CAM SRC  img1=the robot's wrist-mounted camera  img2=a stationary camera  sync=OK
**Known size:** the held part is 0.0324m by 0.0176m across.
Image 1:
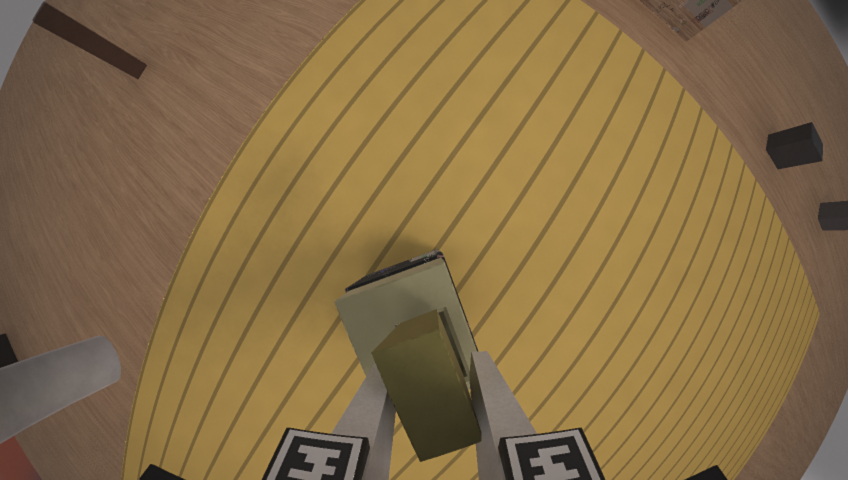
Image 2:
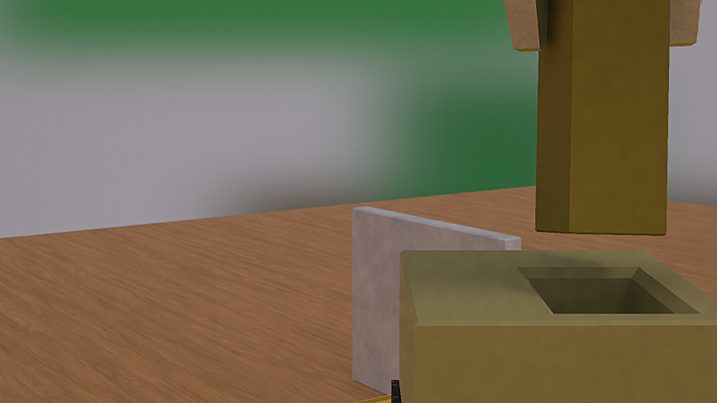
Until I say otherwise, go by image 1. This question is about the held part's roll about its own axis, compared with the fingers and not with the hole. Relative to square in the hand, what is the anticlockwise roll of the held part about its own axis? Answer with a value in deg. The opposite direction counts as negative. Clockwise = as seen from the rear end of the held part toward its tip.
21

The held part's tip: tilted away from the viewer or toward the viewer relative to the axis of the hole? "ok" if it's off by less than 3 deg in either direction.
Away

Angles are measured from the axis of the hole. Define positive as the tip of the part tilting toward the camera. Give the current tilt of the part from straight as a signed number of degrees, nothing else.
-9

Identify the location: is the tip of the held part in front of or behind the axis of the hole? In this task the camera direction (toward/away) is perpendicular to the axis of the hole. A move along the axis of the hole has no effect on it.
In front

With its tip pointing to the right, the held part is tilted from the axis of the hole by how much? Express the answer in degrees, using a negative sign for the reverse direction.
1

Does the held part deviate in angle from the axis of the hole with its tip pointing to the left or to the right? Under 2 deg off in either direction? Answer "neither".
neither

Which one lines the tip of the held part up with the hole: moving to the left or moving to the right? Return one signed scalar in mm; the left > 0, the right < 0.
-1.3

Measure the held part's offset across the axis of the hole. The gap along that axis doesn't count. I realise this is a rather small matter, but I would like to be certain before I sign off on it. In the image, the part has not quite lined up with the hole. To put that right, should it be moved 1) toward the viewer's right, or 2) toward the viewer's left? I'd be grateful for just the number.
1
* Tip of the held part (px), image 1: (431, 348)
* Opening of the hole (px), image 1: (434, 353)
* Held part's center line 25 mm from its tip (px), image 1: (431, 361)
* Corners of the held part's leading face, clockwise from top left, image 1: (400, 322), (436, 308), (462, 373), (426, 387)
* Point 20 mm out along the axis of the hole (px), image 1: (436, 369)
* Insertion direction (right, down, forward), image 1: [0.00, -0.01, 1.00]
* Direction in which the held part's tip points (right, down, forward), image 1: [0.03, 0.14, 0.99]
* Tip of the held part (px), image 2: (595, 233)
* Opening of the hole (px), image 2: (599, 288)
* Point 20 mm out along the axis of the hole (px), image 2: (602, 184)
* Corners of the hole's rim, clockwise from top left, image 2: (527, 268), (631, 268), (685, 310), (560, 311)
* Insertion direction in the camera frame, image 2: [0.00, 0.99, 0.14]
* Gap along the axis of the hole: 9.5 mm
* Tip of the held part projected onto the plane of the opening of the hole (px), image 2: (594, 281)
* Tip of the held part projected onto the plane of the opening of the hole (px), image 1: (431, 342)

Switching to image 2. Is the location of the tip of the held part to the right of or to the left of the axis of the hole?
Left

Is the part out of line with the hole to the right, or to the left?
left
